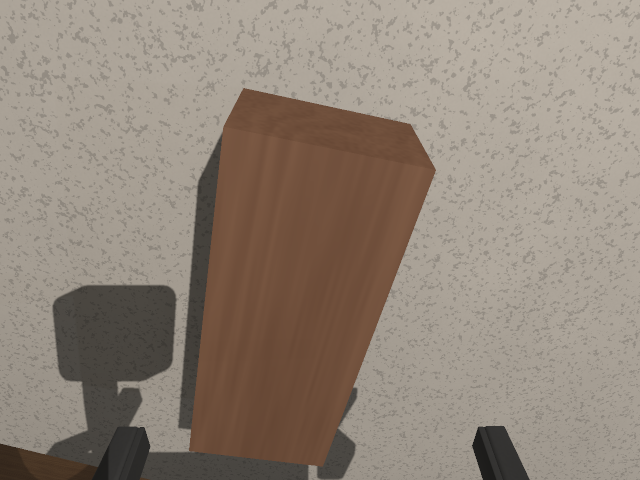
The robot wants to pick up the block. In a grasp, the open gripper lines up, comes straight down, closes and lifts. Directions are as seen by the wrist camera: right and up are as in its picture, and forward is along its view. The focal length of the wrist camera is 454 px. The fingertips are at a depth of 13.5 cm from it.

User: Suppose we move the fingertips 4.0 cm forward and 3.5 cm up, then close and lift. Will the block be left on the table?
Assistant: No

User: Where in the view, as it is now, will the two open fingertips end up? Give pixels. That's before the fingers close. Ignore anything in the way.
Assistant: (186, 299) and (438, 300)

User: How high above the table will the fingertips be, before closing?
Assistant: 2.5 cm

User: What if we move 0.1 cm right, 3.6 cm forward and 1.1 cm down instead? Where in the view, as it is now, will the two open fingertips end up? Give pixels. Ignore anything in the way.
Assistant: (187, 425) and (445, 424)

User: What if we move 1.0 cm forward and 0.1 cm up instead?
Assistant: (159, 419) and (464, 419)

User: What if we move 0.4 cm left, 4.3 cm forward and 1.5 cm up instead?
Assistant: (180, 349) and (428, 350)

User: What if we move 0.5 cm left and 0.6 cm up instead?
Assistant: (132, 415) and (459, 415)

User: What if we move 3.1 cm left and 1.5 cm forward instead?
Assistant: (72, 416) and (366, 415)

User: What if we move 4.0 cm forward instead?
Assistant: (187, 391) and (439, 391)
